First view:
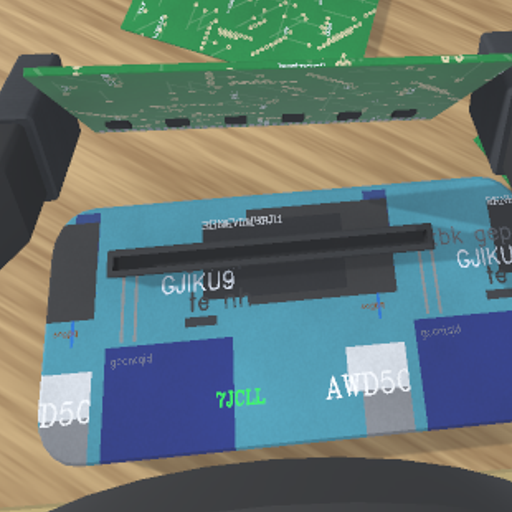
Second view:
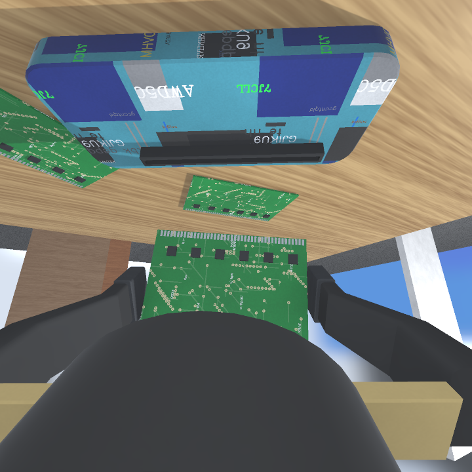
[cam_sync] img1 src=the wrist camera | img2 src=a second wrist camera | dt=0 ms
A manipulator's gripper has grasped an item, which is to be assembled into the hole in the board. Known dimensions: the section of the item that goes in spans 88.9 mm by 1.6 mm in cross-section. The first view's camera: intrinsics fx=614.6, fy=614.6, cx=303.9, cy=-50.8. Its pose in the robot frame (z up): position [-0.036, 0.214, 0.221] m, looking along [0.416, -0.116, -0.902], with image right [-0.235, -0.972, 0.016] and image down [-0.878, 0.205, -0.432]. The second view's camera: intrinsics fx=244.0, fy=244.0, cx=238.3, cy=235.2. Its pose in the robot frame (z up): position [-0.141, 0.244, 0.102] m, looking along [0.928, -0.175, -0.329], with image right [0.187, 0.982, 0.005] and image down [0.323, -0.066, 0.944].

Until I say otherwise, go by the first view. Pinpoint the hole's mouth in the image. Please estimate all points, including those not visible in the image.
(272,250)

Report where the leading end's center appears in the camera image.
(268,122)

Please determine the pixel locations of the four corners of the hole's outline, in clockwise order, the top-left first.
(114,256), (425,229), (427,243), (113,270)

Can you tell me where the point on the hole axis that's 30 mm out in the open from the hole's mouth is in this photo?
(268,251)

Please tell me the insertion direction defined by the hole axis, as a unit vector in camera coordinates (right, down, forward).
[-0.02, 0.43, 0.90]

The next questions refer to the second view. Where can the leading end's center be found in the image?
(231,234)

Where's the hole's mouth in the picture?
(231,160)

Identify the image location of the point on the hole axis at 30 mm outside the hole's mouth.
(231,213)

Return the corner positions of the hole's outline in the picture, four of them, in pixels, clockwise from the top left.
(144,160), (319,156), (317,160), (147,164)

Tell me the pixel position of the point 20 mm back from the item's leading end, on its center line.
(228,267)

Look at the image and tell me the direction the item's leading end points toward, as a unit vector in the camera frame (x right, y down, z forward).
[0.07, -0.94, 0.33]

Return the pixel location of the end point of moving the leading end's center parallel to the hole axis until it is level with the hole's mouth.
(231,190)

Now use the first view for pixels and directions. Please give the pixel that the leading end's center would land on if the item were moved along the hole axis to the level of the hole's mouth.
(271,140)

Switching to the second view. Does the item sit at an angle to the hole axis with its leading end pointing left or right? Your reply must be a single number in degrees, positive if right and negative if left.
4

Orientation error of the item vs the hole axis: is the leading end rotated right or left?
right

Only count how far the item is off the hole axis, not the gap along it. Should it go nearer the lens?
Yes

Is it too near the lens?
No

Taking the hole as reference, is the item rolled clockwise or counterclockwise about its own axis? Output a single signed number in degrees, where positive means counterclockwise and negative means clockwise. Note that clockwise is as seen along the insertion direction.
-1
